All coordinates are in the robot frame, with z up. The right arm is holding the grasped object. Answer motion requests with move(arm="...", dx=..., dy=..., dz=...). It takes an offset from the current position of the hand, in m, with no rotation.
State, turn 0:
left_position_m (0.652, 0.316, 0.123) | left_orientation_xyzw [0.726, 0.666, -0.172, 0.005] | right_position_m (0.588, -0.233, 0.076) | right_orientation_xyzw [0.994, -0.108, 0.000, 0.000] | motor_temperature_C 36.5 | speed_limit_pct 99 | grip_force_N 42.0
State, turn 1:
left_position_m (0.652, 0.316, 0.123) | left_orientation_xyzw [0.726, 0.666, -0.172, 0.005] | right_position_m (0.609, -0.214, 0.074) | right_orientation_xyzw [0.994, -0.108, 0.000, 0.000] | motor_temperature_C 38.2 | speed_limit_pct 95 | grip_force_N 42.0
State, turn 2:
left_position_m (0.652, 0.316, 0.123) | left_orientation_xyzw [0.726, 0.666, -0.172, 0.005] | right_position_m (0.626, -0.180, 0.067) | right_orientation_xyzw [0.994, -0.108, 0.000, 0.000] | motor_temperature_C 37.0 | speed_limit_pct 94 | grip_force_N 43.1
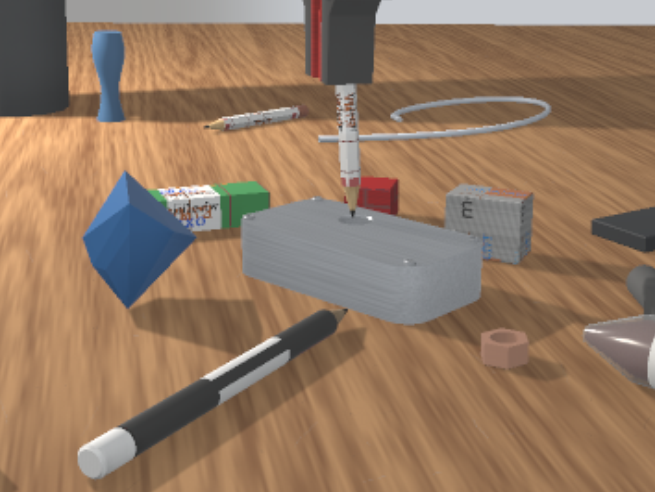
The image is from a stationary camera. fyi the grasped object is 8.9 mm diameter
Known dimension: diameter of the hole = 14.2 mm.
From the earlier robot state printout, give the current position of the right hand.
(0.626, -0.180, 0.067)
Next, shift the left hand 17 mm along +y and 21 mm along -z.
move(arm="left", dx=0.000, dy=0.017, dz=-0.021)
